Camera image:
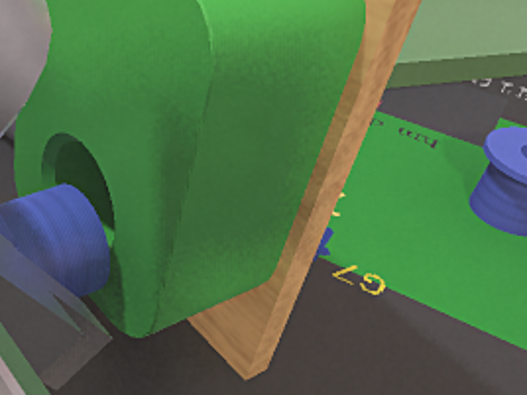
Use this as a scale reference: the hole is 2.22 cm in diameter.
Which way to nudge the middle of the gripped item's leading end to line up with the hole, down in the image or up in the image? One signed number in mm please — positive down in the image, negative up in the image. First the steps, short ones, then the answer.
Leading end at [77, 237], hole at [75, 198]
Gap along the axis ≈ 2.4 mm
Pushed straight in, it lands at [88, 234]
Its miss has a component of 38.0 px down in the image
Scale that way ≈ 5.14 px/mm
Offset = 38.0 / 5.14 = 7.4 mm
Answer: -7.4

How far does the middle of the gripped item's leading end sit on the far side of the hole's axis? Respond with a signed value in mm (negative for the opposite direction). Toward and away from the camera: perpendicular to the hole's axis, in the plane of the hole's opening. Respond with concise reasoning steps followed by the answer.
Leading end at [77, 237], hole at [75, 198]
Gap along the axis ≈ 2.4 mm
Pushed straight in, it lands at [88, 234]
Its miss has a component of 0.5 px toward the camera
Scale that way ≈ 2.39 px/mm
Offset = 0.5 / 2.39 = 0.2 mm
Answer: -0.2
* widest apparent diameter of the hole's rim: 114 px
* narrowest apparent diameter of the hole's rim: 53 px
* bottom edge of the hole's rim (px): [94, 252]
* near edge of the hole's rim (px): [102, 187]
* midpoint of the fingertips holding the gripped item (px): [21, 278]
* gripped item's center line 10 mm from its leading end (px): [32, 253]
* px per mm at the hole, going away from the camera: 2.4
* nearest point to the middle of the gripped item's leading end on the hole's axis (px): [65, 201]
